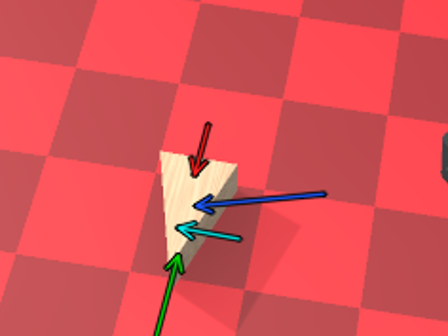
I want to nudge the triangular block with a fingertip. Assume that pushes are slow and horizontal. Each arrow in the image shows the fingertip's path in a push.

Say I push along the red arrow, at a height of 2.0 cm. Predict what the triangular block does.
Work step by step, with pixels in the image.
The push goes from (208, 124) to (194, 174).
In the image, it goes mostly down.
The center of mass is at (190, 205). Projected to the push's height, it's at (189, 197).
The push's line passes through the center of mass.
Pushing down, through the center of mass, slides it with almost no turn.
Answer: It slides along with almost no turn.
